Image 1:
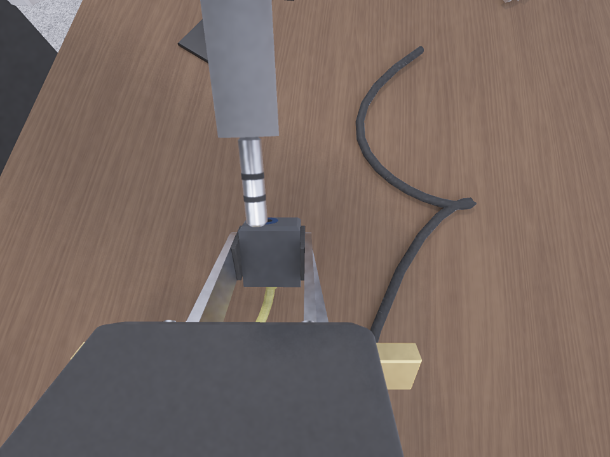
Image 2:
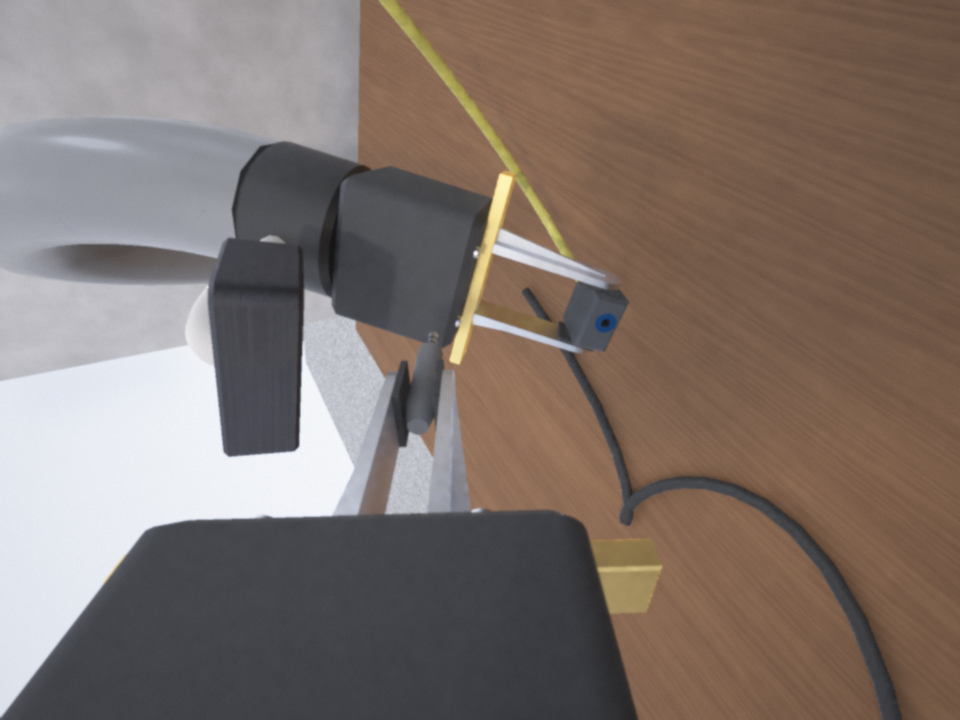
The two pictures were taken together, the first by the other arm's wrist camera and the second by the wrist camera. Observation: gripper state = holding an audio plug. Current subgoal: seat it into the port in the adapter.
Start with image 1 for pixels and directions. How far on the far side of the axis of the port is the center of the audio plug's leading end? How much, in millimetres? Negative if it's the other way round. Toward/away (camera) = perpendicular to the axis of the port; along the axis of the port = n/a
-75.8

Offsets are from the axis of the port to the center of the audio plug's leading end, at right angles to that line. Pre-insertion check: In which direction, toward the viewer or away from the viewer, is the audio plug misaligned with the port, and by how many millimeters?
Toward the viewer, 75.8 mm

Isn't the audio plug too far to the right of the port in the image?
No

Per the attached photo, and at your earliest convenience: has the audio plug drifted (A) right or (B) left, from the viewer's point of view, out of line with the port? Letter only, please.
B
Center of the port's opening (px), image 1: (267, 220)
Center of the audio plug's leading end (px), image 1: (257, 224)
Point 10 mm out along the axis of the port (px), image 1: (266, 200)
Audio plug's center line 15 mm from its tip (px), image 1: (248, 129)
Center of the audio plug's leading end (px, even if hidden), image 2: (433, 334)
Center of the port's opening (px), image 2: (605, 323)
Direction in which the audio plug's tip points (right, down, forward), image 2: [-0.02, -0.51, 0.86]
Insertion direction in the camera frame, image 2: [-0.02, -0.53, 0.85]
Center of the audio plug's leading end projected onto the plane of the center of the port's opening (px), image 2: (438, 305)
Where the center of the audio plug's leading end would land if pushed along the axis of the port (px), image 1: (265, 344)

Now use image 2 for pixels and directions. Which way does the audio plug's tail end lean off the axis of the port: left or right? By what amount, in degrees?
0°

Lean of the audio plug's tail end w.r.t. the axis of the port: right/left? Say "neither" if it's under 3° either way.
neither

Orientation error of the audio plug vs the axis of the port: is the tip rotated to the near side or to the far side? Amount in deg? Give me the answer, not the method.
1° to the far side

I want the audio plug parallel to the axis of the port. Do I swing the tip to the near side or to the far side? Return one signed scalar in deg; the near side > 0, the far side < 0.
1
